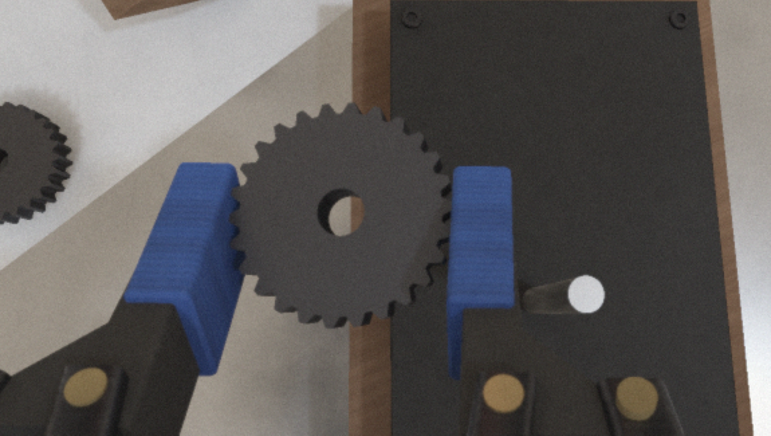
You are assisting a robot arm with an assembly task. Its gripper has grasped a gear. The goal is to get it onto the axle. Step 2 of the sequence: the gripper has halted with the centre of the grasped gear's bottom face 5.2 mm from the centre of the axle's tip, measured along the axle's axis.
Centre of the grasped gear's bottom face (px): [351, 218]
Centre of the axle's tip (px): [586, 294]
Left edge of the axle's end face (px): [568, 294]
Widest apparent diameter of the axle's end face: 37 px
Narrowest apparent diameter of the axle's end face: 35 px
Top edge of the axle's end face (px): [585, 275]
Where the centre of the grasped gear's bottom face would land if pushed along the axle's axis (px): [353, 222]
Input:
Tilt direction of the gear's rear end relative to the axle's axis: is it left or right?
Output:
Left
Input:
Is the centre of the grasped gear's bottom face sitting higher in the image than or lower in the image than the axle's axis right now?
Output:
Higher
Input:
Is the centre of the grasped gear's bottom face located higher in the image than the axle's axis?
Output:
Yes
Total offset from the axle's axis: 40.3 mm
